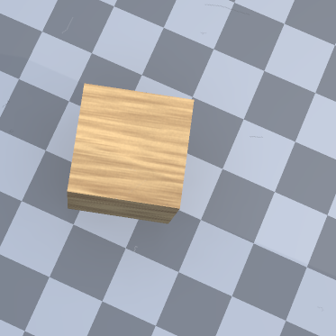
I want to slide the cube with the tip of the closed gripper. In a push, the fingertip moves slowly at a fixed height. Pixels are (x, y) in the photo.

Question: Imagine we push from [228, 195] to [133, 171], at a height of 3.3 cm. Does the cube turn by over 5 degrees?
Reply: Yes.
